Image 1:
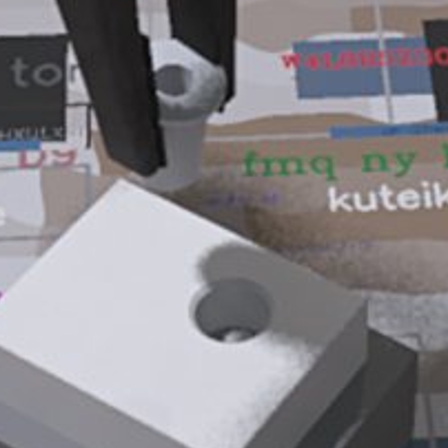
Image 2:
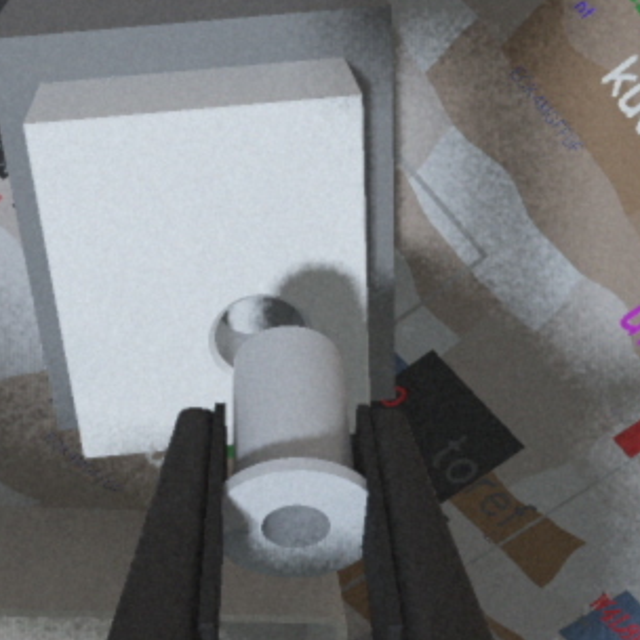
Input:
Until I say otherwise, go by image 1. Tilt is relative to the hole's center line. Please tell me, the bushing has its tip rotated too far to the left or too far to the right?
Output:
Too far to the left.
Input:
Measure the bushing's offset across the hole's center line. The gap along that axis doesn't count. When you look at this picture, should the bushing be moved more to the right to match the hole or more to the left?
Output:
right
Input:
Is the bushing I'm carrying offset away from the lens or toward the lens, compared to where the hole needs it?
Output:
It's offset away from the lens.
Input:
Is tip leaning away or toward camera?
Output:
away
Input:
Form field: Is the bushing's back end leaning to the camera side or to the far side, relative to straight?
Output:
The back end leans 9.1° to the camera side.
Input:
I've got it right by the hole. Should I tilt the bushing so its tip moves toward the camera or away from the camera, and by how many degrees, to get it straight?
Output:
Tip toward the camera, 9.1°
